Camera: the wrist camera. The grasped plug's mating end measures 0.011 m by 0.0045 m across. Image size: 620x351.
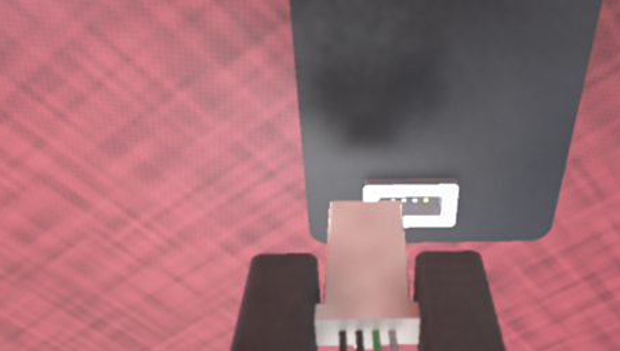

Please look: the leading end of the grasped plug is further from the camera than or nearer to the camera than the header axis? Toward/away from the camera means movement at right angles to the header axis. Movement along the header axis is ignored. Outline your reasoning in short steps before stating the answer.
Tip at (365, 210), header at (410, 206)
Gap along the axis ≈ 8.2 mm
Pushed straight in, it lands at (365, 173)
Its miss has a component of 36.3 px nearer to the camera
Scale that way ≈ 4.27 px/mm
Offset = 36.3 / 4.27 = 8.5 mm
So: nearer
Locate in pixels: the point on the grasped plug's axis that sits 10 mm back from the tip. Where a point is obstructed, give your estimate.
(366, 266)
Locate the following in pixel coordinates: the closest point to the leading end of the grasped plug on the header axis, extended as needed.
(415, 245)
